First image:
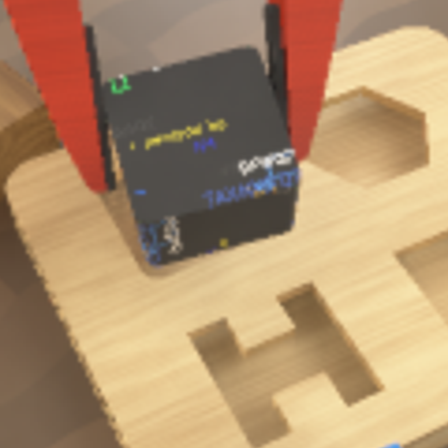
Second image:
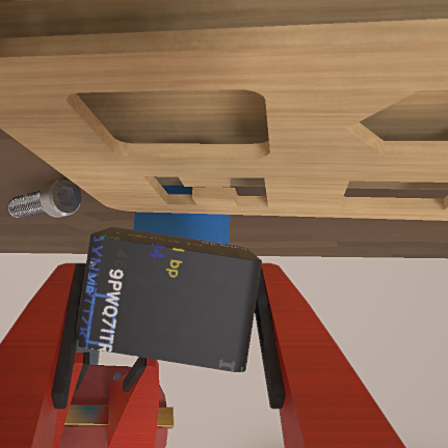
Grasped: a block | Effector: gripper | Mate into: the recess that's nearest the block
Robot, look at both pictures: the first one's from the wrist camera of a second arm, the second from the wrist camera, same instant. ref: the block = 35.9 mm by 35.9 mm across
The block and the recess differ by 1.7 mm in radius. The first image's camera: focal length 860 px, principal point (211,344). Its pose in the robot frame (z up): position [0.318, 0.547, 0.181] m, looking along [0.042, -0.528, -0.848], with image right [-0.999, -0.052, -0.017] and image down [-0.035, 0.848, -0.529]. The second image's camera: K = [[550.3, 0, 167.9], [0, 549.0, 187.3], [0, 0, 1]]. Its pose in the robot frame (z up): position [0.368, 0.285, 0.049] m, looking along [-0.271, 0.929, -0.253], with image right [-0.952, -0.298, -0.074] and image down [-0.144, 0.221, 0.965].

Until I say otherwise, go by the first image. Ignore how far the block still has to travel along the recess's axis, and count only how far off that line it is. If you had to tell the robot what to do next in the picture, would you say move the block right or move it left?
I'd say move it left.
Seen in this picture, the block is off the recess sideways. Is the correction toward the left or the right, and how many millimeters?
Toward the left, 4.6 mm
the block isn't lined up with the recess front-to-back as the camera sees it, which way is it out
forward, toward the camera
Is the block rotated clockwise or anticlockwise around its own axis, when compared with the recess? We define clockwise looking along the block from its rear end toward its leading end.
Clockwise
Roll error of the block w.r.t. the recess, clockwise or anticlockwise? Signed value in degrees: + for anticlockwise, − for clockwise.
-11
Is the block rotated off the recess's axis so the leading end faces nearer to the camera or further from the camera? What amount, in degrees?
Further, 14 degrees
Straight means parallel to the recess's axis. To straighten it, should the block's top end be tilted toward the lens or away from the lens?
Away from the lens, 14 degrees.
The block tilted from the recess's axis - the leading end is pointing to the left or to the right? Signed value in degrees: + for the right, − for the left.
2
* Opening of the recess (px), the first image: (185,204)
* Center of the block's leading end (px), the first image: (203,183)
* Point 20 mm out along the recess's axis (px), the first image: (182,150)
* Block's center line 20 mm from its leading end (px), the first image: (199,138)
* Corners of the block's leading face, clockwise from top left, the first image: (112,138), (255,101), (298,230), (148,270)
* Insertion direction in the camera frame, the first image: [0.02, 0.53, 0.85]
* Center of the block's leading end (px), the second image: (177,241)
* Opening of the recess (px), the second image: (177,129)
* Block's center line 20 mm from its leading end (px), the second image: (164,326)
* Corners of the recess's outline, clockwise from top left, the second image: (58,93), (264,89), (270,158), (117,157)
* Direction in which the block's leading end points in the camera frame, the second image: [0.15, -0.99, 0.02]
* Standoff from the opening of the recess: 22.5 mm
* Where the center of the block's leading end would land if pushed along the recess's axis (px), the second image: (183,150)
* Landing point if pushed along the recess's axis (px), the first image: (205,243)
